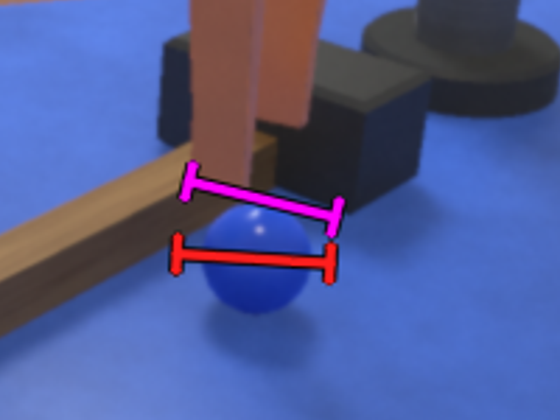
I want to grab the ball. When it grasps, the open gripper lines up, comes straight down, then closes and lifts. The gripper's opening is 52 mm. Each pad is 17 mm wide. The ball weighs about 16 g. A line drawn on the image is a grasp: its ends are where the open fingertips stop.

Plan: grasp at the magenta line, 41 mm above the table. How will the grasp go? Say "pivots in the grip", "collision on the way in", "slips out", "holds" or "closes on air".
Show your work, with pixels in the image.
Open fingertips: (188, 181) and (335, 217)
Way in: clear.
Between the pads: nothing. They close 3 mm short of it.
Answer: closes on air
